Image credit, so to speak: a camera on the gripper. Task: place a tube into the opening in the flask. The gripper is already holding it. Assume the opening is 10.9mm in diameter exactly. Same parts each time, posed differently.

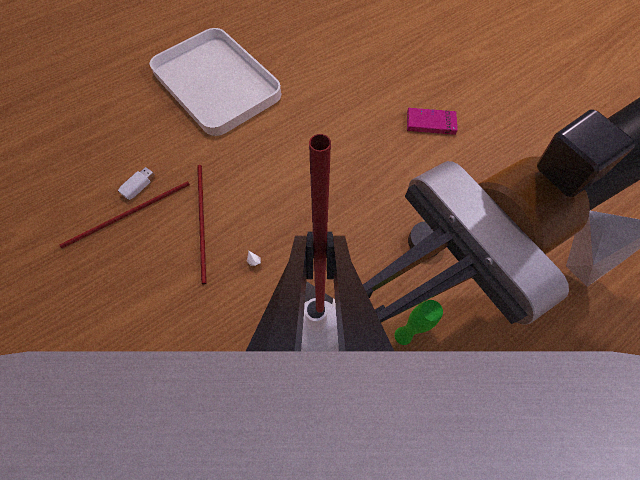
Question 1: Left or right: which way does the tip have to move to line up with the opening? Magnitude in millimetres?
left, 2.4 mm

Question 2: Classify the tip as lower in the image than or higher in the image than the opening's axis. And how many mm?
higher, 0.1 mm
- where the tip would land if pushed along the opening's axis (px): (319, 309)
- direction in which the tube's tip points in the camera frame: [0.00, 0.42, 0.91]

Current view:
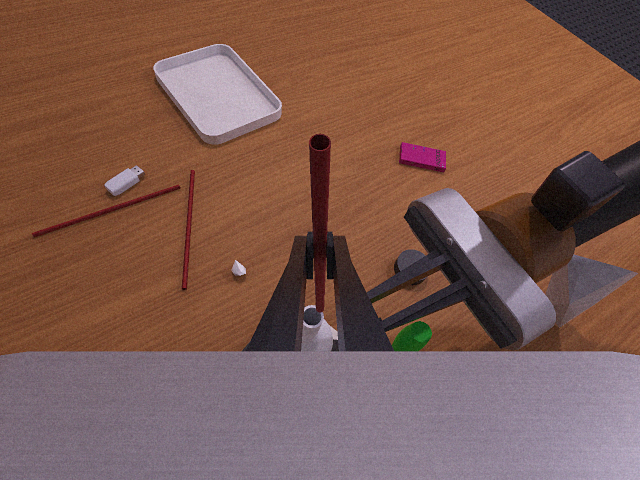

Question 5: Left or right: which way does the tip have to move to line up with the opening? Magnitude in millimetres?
left, 2.9 mm

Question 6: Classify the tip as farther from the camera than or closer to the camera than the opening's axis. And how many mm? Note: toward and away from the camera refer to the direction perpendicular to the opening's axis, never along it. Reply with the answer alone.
farther, 6.1 mm
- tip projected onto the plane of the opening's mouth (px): (319, 308)
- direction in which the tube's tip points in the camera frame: [0.00, 0.42, 0.91]

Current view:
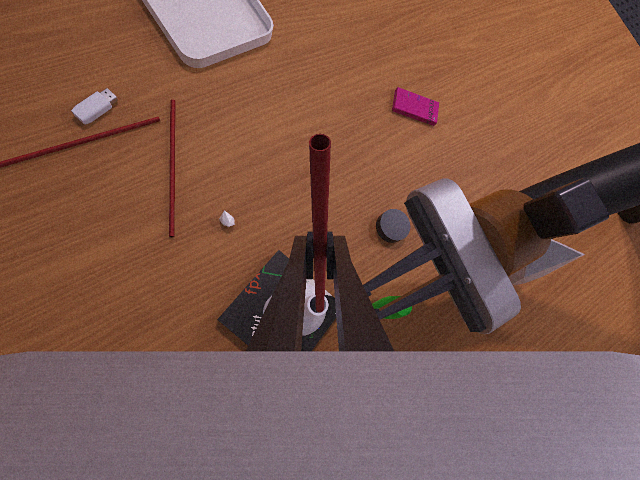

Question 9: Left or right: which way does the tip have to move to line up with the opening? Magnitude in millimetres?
right, 3.5 mm

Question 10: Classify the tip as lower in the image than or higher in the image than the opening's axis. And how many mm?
lower, 3.4 mm
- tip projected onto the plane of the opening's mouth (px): (312, 309)
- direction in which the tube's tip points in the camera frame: [0.00, 0.42, 0.91]

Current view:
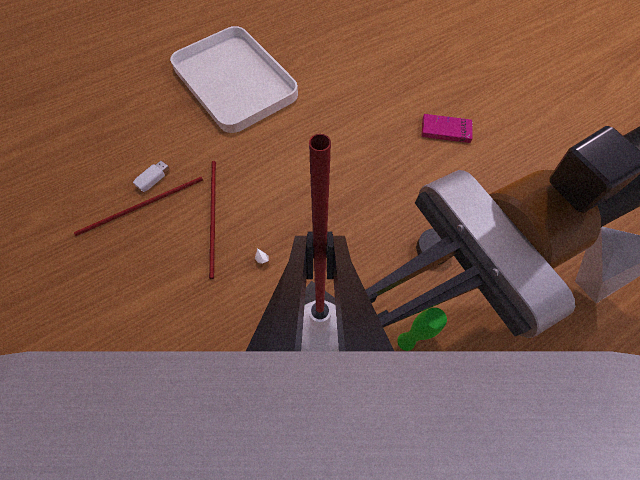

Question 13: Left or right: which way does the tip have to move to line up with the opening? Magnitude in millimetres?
0.0 mm

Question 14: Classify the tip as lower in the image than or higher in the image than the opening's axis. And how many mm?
0.0 mm
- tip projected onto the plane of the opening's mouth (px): (319, 310)
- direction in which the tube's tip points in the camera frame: [0.00, 0.42, 0.91]

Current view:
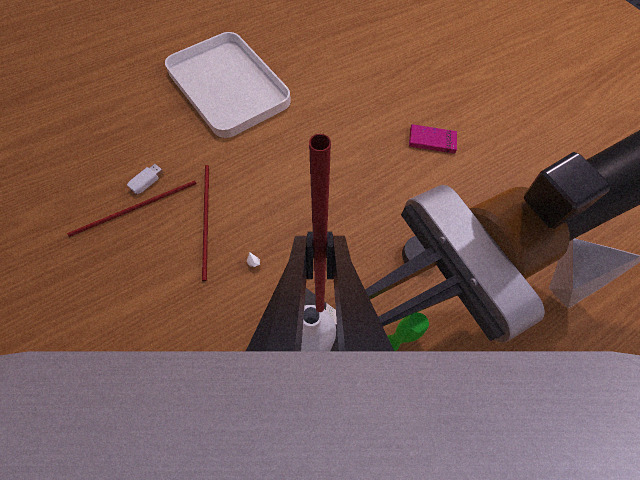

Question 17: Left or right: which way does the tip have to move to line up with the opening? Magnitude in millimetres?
left, 4.9 mm

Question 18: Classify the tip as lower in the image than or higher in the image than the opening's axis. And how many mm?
lower, 0.7 mm
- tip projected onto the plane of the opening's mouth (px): (318, 316)
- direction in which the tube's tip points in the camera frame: [0.00, 0.42, 0.91]
